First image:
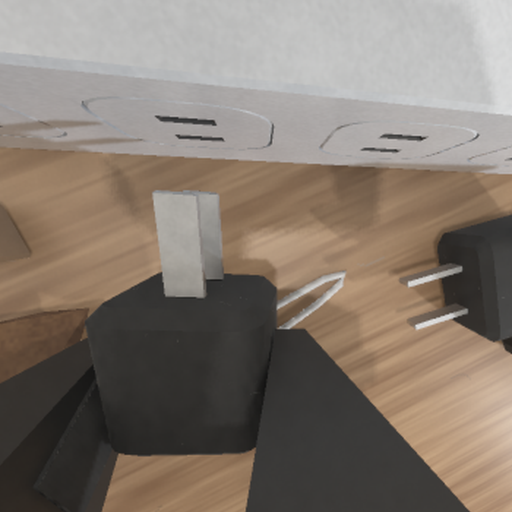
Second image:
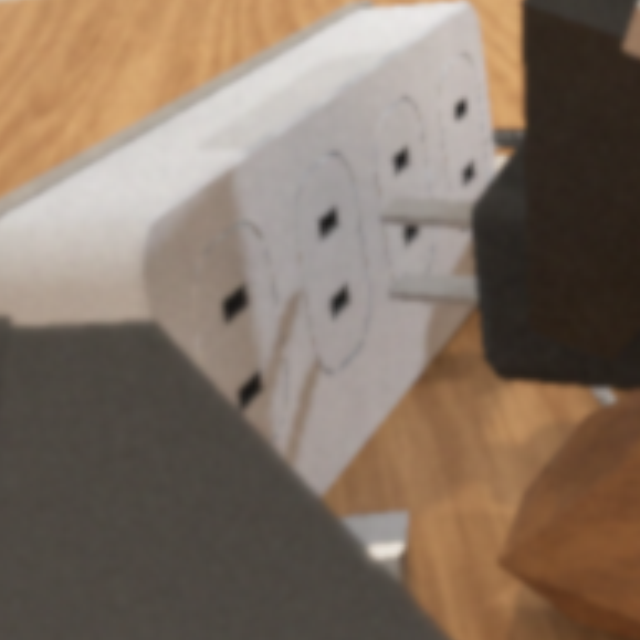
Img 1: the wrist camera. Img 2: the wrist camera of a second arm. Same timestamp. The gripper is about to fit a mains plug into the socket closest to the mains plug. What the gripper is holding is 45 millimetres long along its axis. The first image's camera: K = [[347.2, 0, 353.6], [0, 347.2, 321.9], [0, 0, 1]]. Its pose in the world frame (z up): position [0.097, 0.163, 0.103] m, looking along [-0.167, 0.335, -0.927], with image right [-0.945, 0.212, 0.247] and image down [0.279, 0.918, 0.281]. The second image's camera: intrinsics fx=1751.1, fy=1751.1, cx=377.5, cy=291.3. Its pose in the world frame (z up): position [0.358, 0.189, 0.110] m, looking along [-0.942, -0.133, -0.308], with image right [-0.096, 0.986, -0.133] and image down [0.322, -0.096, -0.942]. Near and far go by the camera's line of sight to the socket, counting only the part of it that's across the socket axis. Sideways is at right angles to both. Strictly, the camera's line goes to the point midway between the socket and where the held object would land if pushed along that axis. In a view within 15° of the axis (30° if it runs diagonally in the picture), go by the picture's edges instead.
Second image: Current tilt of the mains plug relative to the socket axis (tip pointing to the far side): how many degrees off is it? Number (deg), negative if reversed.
+1

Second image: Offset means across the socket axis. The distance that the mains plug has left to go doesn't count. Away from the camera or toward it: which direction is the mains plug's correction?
Away from the camera.

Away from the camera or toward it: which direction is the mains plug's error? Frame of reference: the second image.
Toward the camera.

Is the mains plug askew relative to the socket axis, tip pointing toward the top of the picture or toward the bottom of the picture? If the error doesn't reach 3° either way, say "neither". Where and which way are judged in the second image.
up

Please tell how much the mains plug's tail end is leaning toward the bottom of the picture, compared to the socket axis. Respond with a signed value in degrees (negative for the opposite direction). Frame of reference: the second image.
+5

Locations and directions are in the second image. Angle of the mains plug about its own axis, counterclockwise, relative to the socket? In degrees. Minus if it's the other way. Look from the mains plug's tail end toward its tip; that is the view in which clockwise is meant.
+8

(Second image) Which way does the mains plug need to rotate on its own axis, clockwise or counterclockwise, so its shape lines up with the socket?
clockwise

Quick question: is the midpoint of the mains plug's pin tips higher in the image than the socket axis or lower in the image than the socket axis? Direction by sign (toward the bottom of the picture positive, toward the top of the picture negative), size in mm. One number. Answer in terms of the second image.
-2.0

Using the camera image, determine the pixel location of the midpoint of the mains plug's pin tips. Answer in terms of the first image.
(189, 191)

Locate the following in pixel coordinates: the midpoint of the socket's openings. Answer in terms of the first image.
(194, 130)

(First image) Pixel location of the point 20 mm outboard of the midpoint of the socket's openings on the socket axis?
(206, 249)

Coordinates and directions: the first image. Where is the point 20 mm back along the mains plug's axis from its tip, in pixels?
(199, 302)

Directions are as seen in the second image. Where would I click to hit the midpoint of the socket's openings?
(334, 262)

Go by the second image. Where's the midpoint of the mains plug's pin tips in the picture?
(390, 248)

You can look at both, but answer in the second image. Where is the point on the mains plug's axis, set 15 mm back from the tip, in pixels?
(485, 254)

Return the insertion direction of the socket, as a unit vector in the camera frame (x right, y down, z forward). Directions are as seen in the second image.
[-0.94, 0.02, 0.35]

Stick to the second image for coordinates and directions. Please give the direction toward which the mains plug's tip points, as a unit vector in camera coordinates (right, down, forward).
[-0.93, -0.07, 0.36]

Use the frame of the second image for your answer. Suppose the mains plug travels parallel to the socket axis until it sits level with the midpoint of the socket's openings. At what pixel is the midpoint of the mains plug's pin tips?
(328, 250)

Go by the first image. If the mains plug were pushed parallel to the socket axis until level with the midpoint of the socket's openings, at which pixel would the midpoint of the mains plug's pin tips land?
(181, 126)

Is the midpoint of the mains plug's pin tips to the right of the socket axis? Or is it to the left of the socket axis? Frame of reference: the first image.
left

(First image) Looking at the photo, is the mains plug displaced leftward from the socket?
Yes
